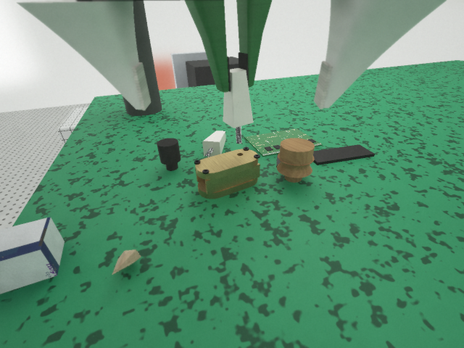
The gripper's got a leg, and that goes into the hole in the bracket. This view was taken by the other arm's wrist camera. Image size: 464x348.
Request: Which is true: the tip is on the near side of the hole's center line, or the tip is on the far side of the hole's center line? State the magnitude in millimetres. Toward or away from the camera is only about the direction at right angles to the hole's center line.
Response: Can't tell exactly from this view: probably between 2.0 mm to the near side and 8.0 mm to the far side. A closer look or another angle would help.
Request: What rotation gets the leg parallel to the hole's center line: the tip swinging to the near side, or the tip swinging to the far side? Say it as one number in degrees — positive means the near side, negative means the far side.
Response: 2
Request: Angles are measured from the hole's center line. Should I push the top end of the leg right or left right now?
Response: Right
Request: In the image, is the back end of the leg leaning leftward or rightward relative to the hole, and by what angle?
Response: Leftward, 2°
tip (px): [239, 142]
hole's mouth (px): [240, 154]
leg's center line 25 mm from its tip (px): [237, 120]
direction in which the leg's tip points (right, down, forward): [0.06, 0.83, 0.56]
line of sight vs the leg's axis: 63 deg
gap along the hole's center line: 13.5 mm
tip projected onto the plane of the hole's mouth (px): [239, 153]
